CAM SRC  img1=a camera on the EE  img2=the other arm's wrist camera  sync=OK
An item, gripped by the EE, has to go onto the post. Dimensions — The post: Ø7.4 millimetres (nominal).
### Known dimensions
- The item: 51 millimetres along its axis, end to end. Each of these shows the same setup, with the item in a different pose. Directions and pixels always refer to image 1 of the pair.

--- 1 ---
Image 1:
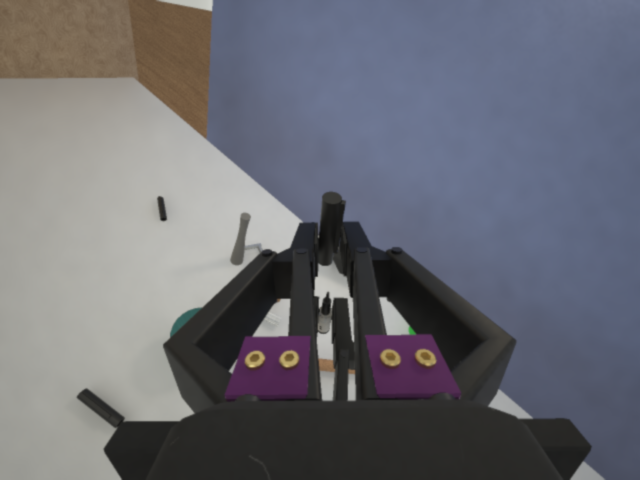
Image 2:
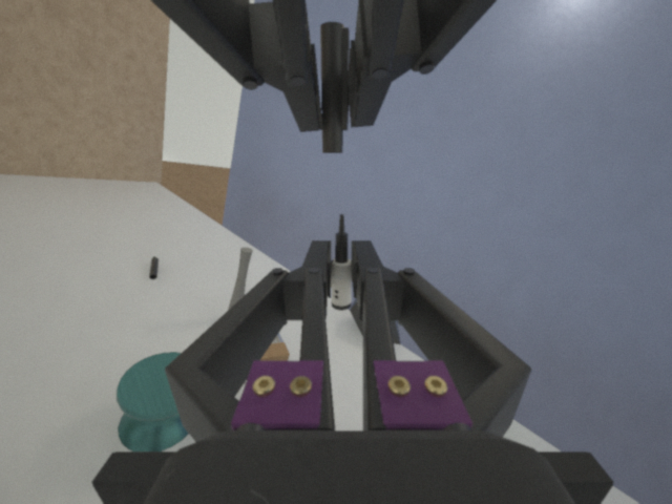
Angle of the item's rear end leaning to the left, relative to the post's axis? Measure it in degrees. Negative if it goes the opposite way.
-0.2

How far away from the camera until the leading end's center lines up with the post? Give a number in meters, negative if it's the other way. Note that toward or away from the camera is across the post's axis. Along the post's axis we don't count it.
-0.0046

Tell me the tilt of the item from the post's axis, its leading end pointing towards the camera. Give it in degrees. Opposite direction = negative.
-1.5

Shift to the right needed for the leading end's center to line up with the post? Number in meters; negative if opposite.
+0.0051
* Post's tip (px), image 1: (328, 292)
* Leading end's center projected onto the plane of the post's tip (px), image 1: (321, 286)
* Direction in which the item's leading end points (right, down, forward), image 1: [-0.06, 0.69, 0.72]

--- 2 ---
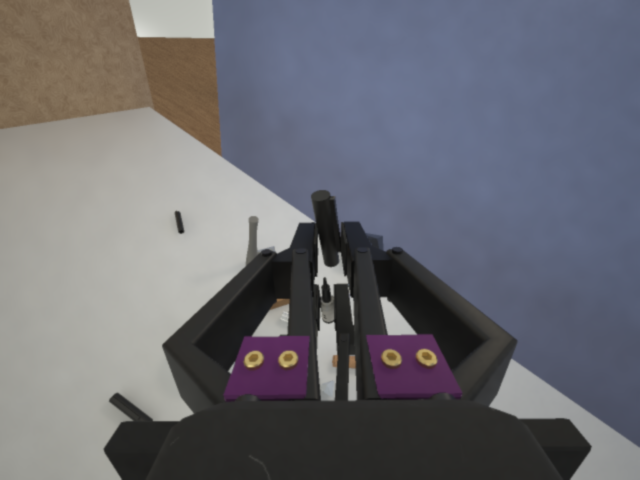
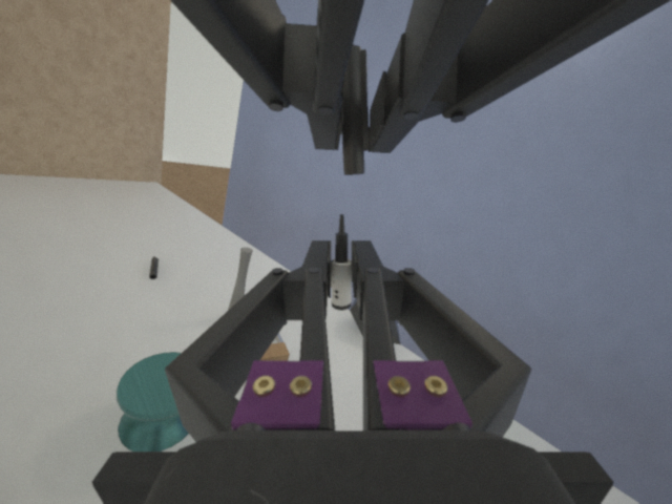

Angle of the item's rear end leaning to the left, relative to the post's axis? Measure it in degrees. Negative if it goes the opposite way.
+3.8

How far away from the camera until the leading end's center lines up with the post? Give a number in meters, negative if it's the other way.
+0.0027

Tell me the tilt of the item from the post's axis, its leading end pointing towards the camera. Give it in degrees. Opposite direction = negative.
+1.6

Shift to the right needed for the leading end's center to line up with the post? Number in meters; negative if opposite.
-0.0057
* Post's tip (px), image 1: (324, 278)
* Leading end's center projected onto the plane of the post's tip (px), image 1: (332, 280)
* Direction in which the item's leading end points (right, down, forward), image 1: [0.14, 0.73, 0.67]

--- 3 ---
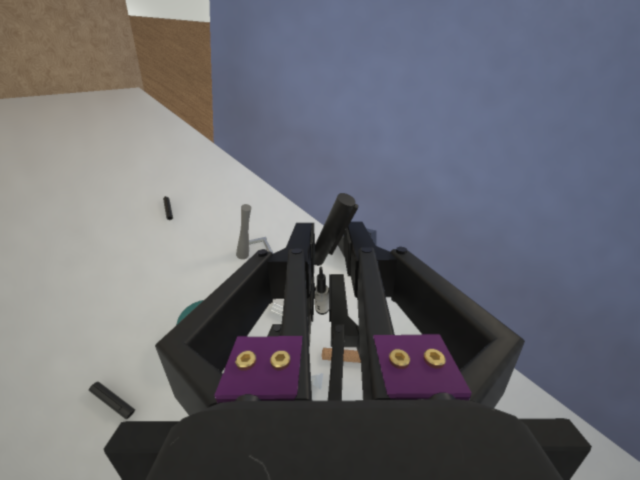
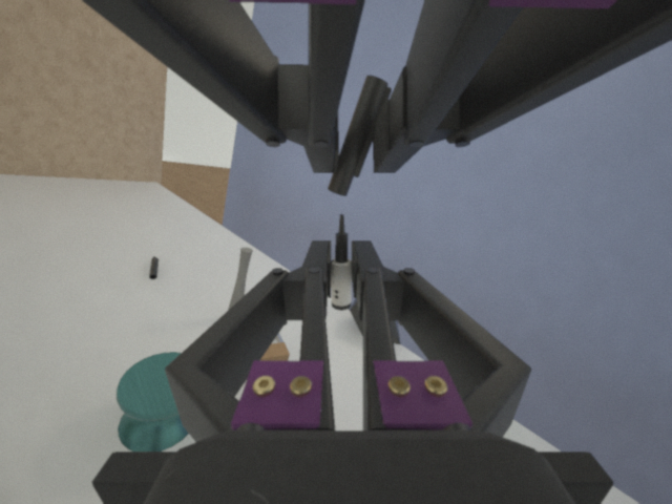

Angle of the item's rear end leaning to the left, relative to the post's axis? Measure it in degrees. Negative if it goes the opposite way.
-19.9

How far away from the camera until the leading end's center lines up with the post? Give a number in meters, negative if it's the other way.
+0.0026

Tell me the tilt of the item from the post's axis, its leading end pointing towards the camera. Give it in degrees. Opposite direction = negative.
-1.3

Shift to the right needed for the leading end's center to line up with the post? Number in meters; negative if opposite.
+0.0028
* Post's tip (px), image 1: (320, 267)
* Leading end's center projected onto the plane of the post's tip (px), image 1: (316, 270)
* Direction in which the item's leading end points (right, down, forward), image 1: [-0.32, 0.67, 0.67]

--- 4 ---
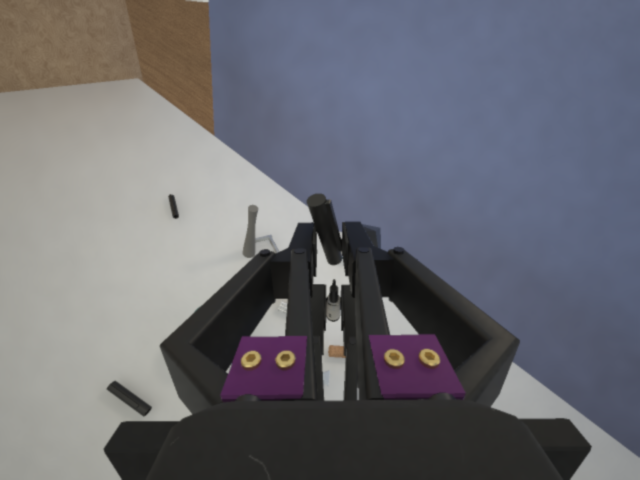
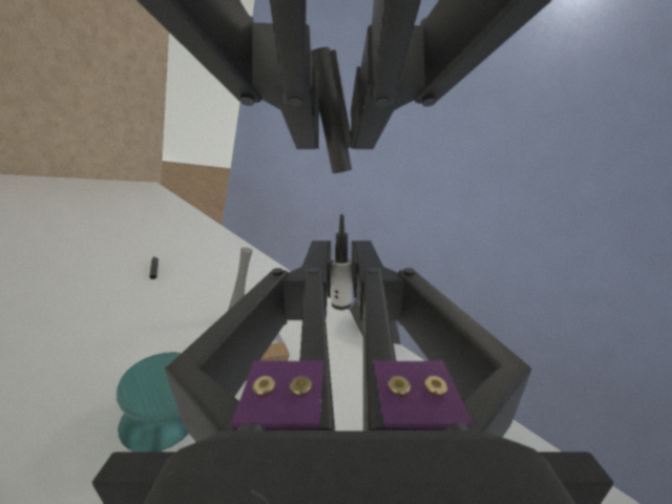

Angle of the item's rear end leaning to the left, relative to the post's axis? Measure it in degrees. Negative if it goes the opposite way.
+11.7

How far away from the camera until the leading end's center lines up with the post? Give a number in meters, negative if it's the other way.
-0.0023

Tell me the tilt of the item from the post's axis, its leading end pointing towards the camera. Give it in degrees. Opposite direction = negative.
-1.1

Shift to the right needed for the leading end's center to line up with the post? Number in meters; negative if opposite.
+0.0001
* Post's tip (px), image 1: (334, 280)
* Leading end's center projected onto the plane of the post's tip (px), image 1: (334, 277)
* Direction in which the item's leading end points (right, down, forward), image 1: [0.23, 0.65, 0.72]
